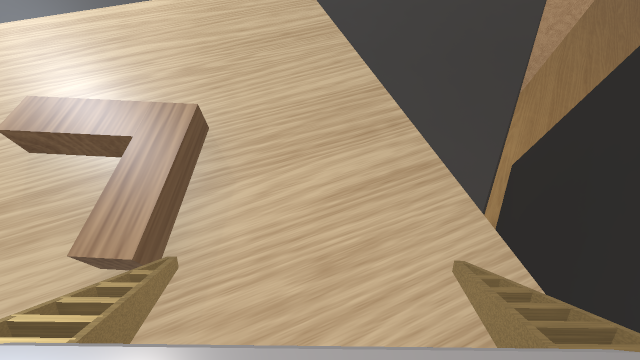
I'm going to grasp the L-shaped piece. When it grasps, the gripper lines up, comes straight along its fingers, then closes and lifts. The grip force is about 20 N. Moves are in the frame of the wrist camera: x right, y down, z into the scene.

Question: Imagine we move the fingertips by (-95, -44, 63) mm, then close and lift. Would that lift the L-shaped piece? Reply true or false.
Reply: true

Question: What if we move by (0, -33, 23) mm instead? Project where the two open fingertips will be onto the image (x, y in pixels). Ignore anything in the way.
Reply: (205, 171) and (427, 175)

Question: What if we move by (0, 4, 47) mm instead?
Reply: (224, 242) and (409, 245)

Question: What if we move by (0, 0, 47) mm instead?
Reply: (224, 235) and (409, 237)

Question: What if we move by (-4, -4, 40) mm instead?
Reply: (212, 229) and (407, 232)

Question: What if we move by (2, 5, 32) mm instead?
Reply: (218, 252) and (424, 255)

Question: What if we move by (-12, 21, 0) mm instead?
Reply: (145, 319) and (421, 323)
